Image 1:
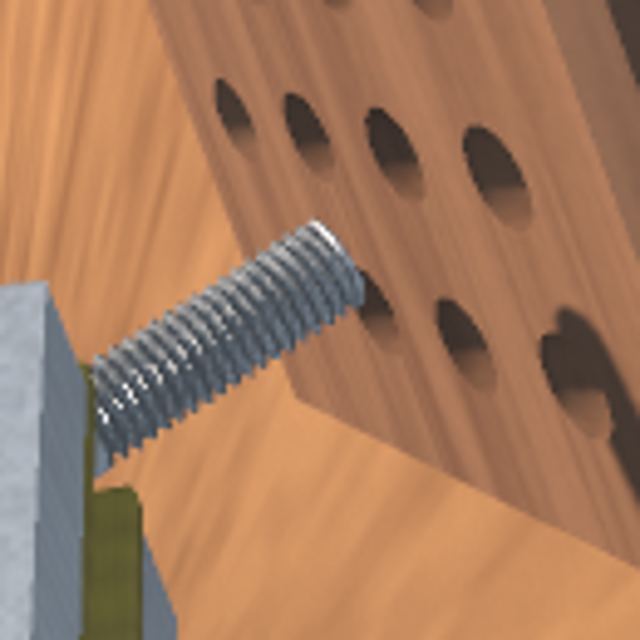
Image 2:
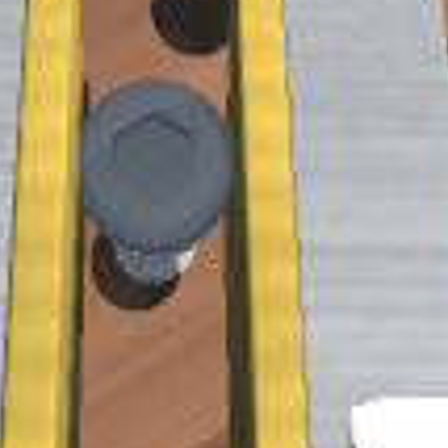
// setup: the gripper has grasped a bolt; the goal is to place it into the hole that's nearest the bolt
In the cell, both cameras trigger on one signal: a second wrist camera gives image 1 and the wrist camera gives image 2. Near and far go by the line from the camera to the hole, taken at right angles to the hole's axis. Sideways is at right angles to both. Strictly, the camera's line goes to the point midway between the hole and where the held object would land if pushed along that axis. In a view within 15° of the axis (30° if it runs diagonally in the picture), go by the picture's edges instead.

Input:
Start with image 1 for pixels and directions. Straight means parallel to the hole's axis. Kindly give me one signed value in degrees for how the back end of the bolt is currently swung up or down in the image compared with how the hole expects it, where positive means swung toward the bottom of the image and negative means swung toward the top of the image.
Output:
+5°
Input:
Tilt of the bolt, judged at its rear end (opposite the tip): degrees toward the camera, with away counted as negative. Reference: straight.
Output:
-5°
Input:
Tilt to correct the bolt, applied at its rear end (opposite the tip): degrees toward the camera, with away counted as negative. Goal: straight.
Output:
5°
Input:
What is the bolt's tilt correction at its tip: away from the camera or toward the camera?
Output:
The tip needs 5° away from the camera.
